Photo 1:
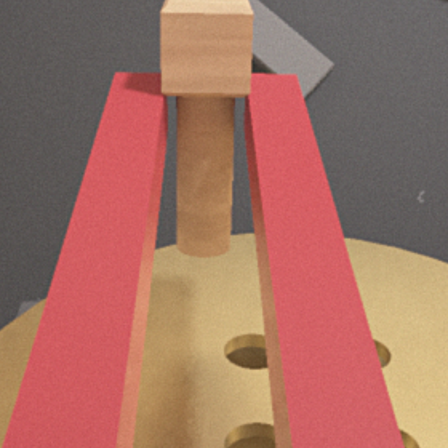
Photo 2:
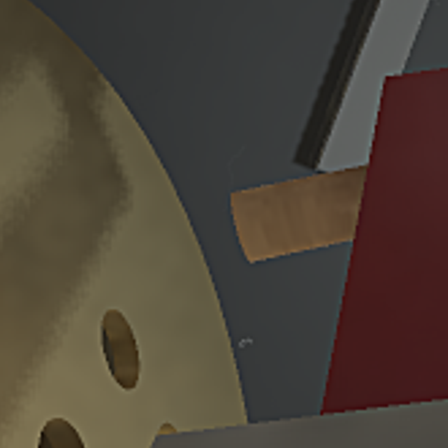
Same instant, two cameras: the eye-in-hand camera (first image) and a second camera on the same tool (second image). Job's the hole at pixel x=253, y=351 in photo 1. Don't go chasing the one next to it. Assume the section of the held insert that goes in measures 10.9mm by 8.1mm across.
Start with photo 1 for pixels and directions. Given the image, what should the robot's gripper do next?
Tilt the held insert's back end 6 degrees toward the camera, pivoting on its leading end. Shift the held insert 10.9 mm right and 9.5 mm toward the camera. Then guide it straight in.
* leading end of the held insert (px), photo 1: (203, 246)
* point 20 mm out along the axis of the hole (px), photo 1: (258, 273)
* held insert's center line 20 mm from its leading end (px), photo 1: (204, 156)
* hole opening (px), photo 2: (121, 349)
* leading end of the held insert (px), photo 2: (241, 227)
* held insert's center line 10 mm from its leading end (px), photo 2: (310, 213)
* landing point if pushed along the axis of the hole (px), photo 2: (114, 249)
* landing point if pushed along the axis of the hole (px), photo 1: (203, 316)
